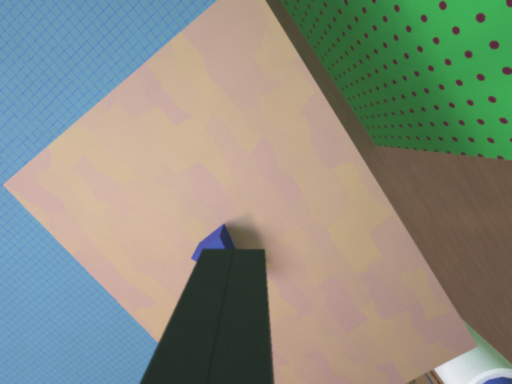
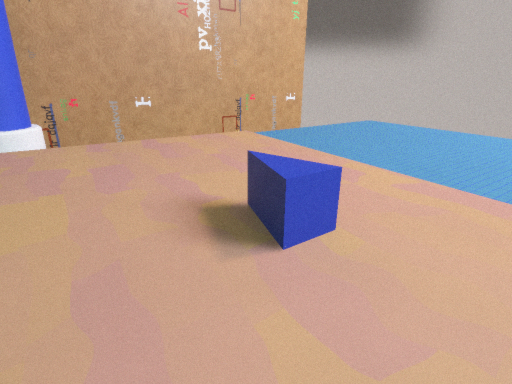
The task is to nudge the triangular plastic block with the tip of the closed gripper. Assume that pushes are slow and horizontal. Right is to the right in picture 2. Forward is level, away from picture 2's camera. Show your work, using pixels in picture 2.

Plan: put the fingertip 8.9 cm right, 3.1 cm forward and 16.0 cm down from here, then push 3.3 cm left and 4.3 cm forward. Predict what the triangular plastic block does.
Center of mass: [287, 195]
Path: [407, 238] to [319, 203]
Looking along the push, its line passes 1.7 cm right of the center of mass.
Pushing on the right turns it counterclockwise.
Answer: It slides, and turns counterclockwise by about 40° (seen from above).
